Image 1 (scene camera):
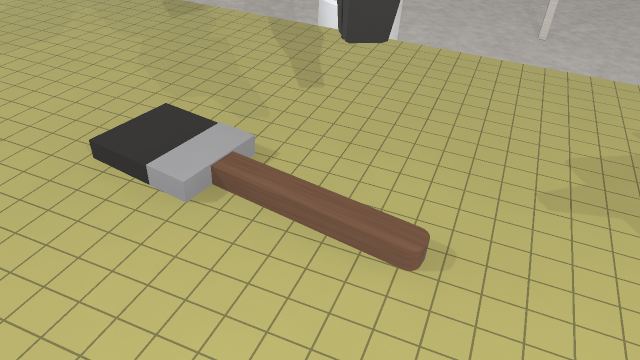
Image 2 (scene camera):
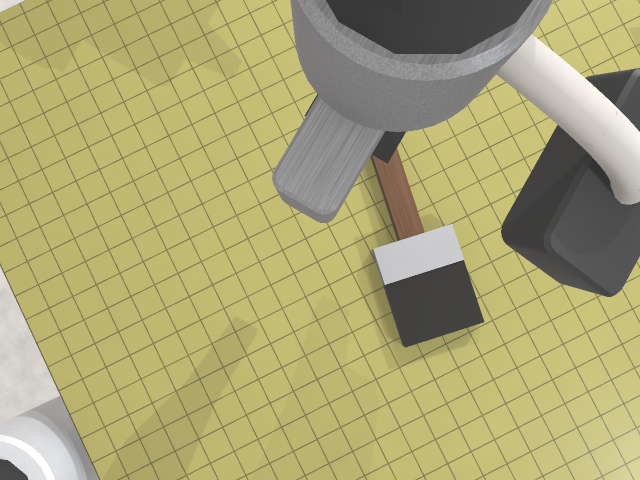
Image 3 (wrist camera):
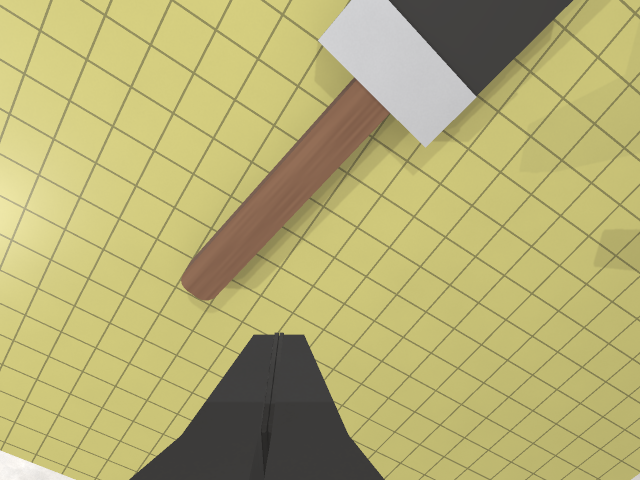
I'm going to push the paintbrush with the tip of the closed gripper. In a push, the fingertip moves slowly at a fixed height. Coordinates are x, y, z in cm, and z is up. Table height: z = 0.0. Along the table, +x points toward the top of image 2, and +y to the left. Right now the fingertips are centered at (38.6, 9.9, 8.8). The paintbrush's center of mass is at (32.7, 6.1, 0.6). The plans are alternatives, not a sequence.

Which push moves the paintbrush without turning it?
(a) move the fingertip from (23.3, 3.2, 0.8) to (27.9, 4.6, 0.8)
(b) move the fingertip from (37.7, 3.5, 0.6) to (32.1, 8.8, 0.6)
(a)

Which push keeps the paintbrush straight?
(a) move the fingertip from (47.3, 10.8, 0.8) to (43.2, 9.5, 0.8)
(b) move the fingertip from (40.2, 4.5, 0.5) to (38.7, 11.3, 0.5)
(a)

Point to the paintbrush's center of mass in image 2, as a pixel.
(411, 237)

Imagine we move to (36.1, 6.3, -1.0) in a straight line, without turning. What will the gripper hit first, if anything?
The paintbrush

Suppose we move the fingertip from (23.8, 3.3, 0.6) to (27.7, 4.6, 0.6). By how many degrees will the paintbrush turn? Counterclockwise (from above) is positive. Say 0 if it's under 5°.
0

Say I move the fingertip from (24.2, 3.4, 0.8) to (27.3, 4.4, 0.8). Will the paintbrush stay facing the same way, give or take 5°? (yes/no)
yes

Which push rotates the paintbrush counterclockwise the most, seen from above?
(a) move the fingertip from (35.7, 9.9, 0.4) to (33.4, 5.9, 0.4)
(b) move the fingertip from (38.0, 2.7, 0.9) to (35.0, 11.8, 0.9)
(b)
